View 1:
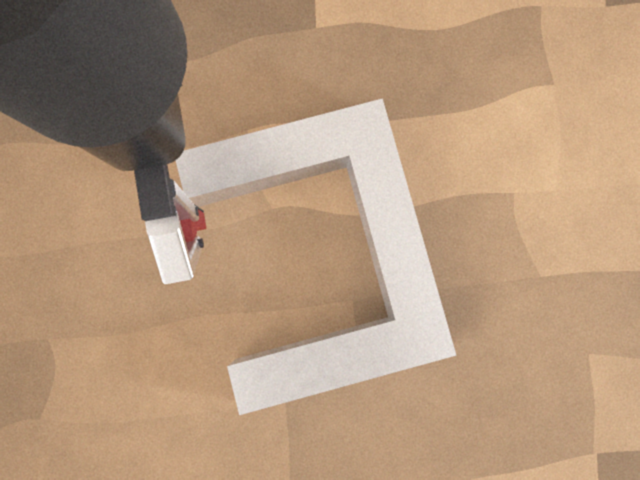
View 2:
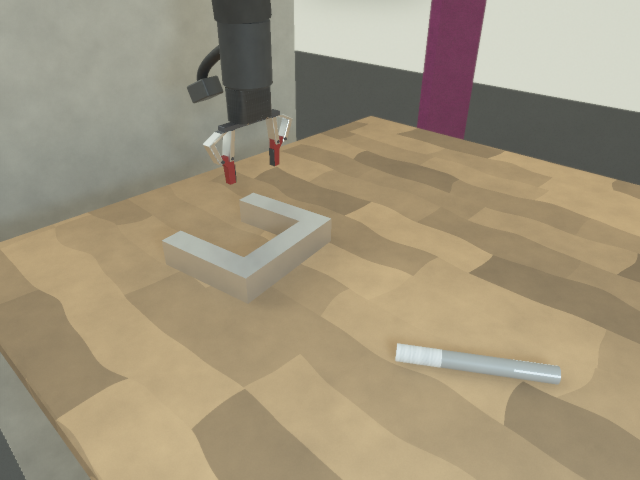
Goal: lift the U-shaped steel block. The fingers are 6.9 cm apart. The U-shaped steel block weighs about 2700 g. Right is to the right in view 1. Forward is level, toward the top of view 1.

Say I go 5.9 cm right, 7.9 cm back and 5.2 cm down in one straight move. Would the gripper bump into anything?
Yes
